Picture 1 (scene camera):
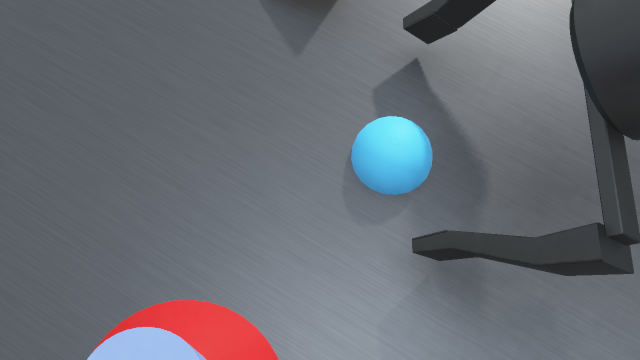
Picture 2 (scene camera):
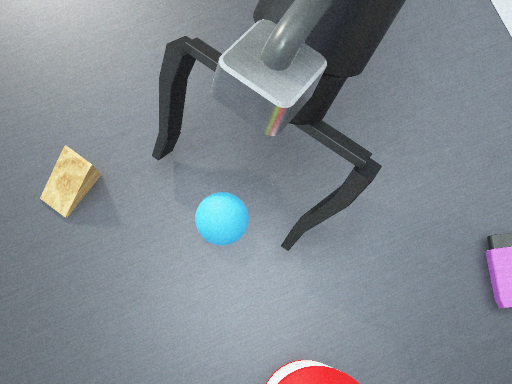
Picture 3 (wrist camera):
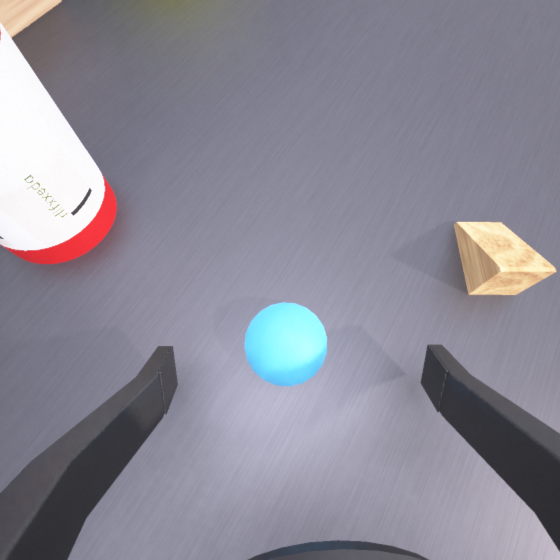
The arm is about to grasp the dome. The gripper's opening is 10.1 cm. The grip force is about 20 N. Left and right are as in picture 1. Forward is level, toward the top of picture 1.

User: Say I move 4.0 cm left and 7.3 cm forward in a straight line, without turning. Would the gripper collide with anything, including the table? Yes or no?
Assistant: Yes
